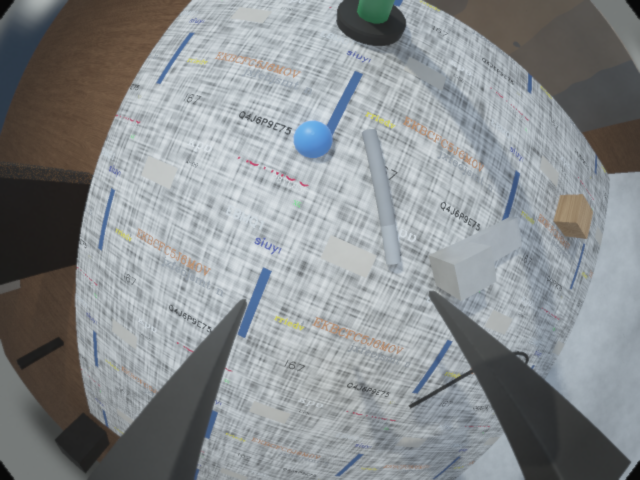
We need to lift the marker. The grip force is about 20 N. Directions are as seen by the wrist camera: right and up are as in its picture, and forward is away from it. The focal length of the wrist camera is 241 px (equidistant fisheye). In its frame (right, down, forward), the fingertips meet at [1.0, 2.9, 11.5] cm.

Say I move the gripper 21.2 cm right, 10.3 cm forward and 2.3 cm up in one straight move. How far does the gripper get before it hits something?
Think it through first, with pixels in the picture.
Path of the gripper's tip: [340, 300] to [511, 245]
Height above the table: 13.7 cm to 3.5 cm
After 20.0 cm, a finger hits the stepped solid steel block at [470, 256].
Answer: About 20.0 cm
